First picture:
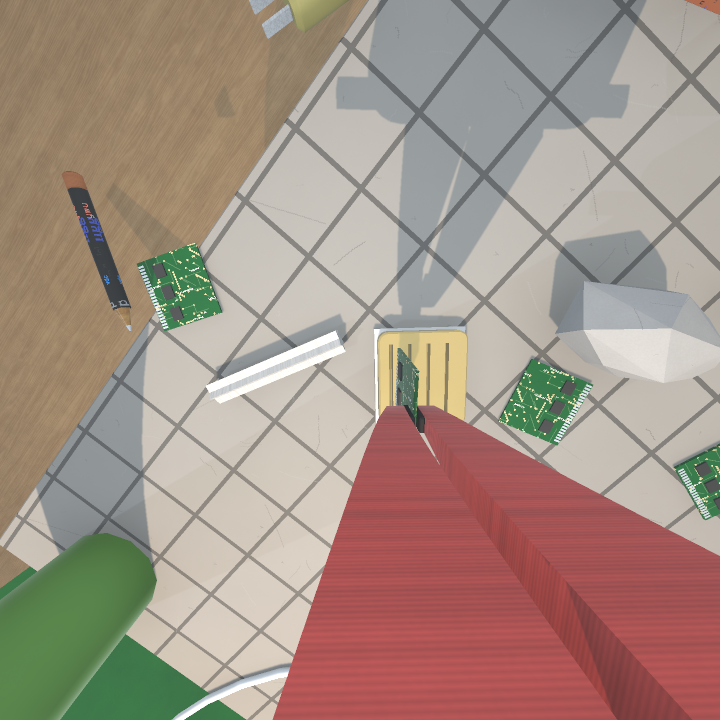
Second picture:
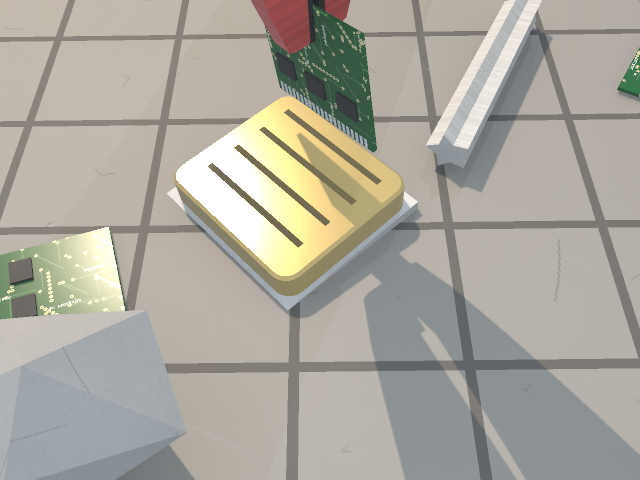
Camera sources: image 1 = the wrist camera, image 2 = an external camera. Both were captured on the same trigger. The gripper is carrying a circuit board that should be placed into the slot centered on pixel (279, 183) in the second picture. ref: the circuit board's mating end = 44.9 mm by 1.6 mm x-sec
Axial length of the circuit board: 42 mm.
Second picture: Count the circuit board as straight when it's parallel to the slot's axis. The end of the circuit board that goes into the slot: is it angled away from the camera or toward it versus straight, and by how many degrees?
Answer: Toward the camera, 4°

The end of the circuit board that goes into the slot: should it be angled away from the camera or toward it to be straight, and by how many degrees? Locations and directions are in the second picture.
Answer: Away from the camera, 4°

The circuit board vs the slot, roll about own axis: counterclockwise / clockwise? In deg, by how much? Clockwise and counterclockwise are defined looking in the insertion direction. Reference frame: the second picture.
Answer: 1° clockwise

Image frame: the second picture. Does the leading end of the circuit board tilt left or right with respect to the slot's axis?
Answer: right

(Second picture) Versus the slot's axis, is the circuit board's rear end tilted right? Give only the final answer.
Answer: no

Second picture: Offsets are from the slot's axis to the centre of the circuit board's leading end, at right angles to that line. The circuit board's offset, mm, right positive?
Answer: 17.2 mm

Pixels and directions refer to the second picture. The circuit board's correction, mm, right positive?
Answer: -17.2 mm

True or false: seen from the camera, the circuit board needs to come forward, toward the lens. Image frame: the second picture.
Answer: True

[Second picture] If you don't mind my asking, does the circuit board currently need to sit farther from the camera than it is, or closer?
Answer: closer
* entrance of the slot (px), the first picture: (428,380)
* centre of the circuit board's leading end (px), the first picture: (397,387)
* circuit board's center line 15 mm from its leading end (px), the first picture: (402,397)
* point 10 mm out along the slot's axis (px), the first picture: (432,384)
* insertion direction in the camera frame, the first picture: [-0.01, -0.17, 0.99]
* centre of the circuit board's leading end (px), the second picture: (326,117)
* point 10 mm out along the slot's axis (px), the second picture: (276,163)
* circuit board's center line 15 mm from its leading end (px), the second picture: (319,80)
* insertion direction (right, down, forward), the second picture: [0.06, 0.55, 0.83]
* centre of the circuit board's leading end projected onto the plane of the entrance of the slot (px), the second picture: (328,148)
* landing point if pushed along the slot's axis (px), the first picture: (393,380)

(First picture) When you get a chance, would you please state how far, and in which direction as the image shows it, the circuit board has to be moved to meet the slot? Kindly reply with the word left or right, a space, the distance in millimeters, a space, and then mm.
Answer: right 21.0 mm

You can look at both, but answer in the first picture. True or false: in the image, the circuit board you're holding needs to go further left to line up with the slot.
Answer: False
